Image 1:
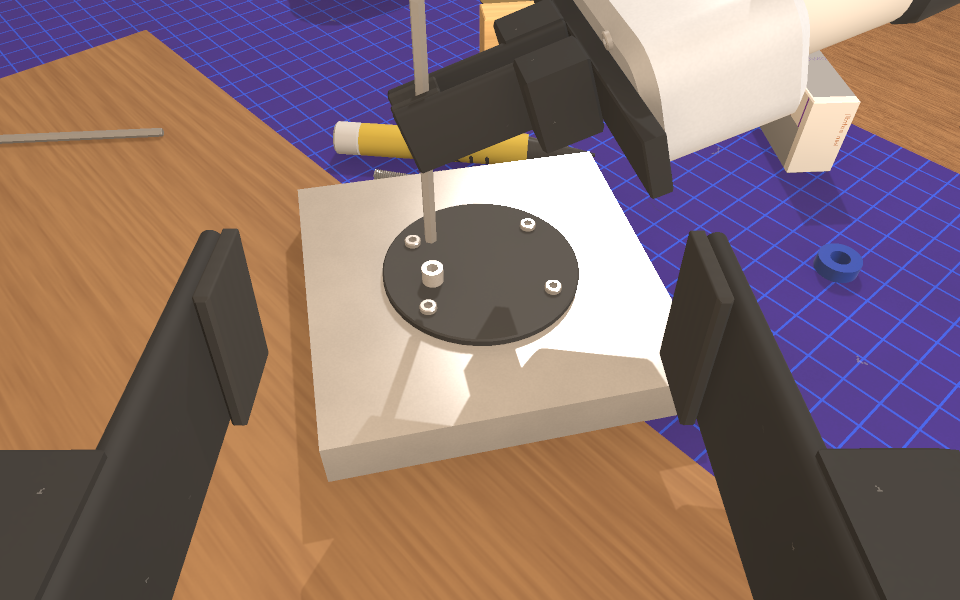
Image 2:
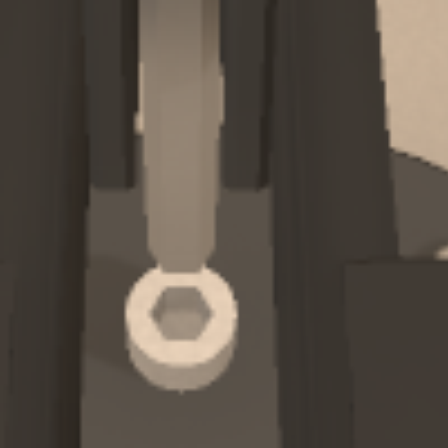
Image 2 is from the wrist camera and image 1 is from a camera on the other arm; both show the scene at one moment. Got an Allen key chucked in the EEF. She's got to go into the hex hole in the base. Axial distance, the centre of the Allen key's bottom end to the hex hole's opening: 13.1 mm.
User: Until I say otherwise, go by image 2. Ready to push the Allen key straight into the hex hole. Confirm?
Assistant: Yes. It's lined up and straight, so guide it straight in.
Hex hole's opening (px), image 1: [432, 267]
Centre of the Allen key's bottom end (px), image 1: [430, 239]
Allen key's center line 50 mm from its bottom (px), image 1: [423, 110]
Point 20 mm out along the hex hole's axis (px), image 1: [429, 224]
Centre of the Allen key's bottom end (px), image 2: [181, 248]
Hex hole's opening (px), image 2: [181, 313]
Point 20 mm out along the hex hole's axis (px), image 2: [181, 208]
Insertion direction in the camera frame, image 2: [-0.02, 0.53, 0.85]
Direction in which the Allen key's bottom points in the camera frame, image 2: [-0.02, 0.53, 0.85]
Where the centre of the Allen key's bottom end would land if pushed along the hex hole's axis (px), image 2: [181, 314]
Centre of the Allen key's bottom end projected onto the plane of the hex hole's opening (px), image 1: [432, 267]
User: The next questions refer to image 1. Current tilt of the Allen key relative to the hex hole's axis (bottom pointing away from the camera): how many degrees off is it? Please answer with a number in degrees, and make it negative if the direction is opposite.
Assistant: 0
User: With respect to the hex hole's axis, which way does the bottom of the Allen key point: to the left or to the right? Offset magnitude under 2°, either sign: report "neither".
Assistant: neither
